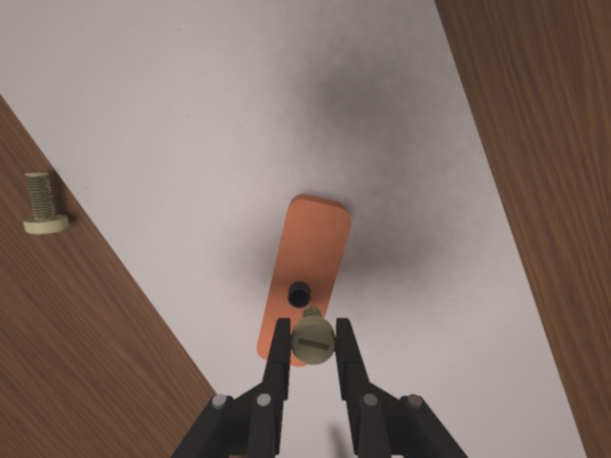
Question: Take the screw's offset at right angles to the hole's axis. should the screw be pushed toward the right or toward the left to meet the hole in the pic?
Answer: toward the left
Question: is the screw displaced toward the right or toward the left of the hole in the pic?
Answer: toward the right
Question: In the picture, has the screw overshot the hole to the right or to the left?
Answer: It has overshot to the right.
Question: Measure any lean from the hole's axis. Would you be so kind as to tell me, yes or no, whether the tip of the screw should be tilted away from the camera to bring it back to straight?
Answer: No
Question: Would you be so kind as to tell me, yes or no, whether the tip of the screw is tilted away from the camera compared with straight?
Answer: Yes
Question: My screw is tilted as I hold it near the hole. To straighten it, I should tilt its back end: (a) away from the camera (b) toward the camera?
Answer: a
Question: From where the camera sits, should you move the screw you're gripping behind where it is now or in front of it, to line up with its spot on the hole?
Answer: In front
